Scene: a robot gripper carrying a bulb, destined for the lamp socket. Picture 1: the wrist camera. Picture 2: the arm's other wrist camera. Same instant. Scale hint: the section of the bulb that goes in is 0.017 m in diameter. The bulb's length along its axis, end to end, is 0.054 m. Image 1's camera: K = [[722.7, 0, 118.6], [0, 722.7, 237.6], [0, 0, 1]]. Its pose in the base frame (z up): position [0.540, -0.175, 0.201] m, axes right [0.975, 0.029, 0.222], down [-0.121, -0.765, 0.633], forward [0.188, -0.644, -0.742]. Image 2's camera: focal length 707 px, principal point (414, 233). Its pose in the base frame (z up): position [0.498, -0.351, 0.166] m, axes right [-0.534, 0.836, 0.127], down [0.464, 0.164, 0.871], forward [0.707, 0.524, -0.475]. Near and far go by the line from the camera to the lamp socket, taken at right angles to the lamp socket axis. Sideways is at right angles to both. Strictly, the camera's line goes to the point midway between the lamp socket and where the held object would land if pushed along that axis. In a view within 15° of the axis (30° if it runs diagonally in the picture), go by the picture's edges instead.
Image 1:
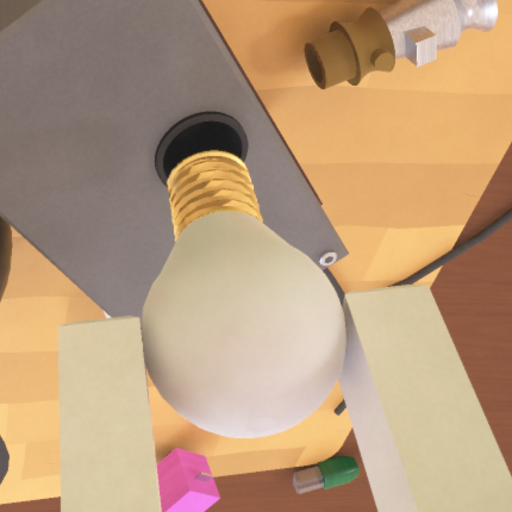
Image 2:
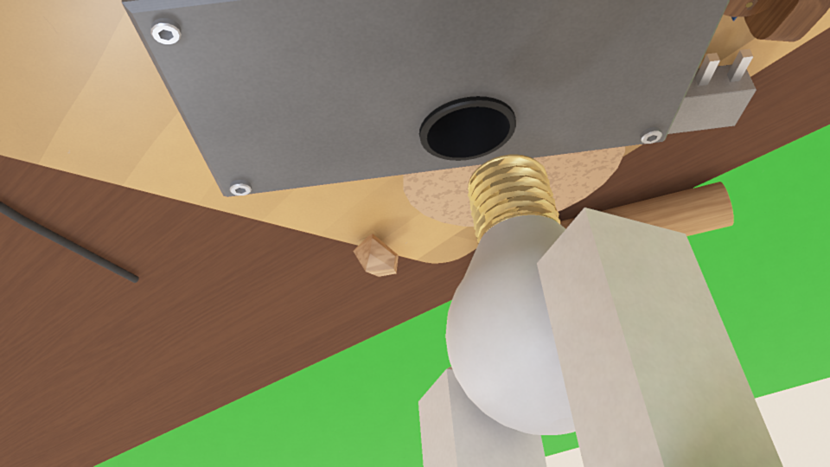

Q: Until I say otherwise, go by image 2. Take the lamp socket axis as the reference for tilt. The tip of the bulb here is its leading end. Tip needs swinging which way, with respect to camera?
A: Toward the camera.

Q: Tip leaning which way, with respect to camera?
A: Away from the camera.

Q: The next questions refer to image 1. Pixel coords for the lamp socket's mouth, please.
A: (202, 157)

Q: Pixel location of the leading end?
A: (207, 179)

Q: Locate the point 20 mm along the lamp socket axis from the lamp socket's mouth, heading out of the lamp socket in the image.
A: (233, 211)

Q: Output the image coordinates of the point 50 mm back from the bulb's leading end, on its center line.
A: (255, 400)

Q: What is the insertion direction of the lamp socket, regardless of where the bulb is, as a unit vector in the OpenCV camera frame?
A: [-0.22, -0.63, 0.74]

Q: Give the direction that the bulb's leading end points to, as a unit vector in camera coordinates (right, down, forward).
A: [-0.07, -0.74, 0.66]

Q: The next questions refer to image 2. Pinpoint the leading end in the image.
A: (506, 181)

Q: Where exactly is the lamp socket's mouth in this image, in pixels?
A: (468, 133)

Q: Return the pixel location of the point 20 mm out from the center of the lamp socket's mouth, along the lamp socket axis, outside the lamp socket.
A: (484, 211)

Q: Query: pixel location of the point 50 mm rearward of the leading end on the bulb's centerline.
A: (558, 400)

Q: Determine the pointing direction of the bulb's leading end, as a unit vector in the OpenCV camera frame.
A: [-0.09, -0.76, 0.64]

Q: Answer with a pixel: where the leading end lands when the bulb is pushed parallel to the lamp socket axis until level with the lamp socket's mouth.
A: (494, 127)

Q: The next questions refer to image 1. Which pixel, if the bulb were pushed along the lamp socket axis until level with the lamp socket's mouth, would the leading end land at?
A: (187, 142)

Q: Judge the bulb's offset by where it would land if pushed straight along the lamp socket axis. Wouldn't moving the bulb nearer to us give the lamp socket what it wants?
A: No

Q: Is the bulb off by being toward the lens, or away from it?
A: Toward the lens, 5.6 mm.
